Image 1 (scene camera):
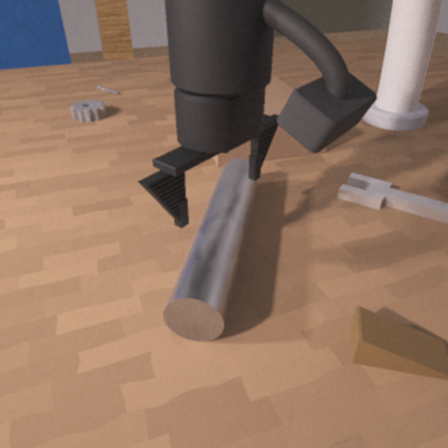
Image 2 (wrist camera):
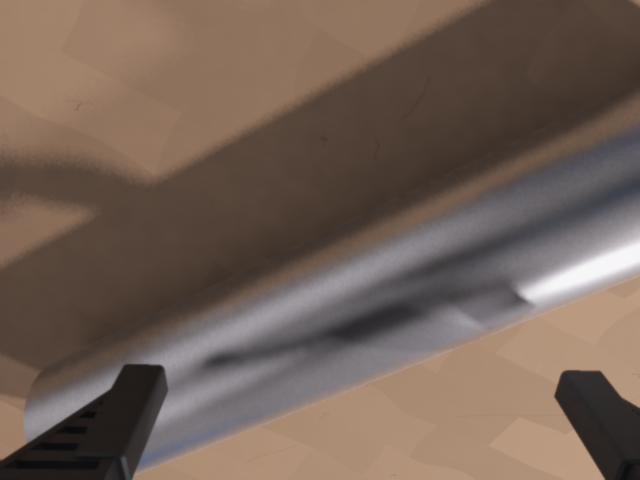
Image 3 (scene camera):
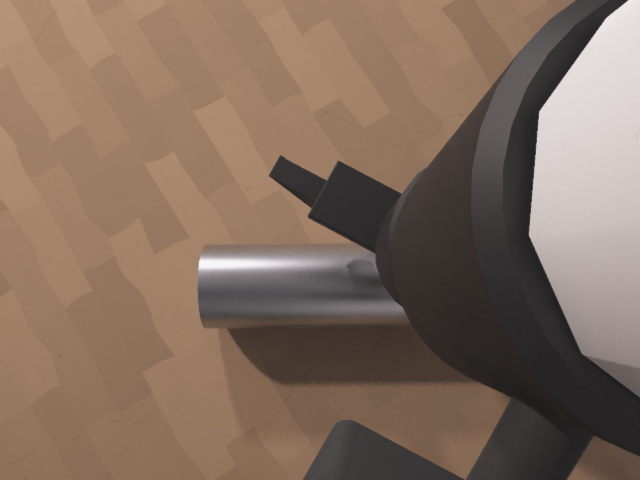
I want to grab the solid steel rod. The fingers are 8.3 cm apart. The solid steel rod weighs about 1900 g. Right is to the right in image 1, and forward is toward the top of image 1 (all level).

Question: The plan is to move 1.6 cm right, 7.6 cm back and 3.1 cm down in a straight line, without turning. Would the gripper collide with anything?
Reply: Yes
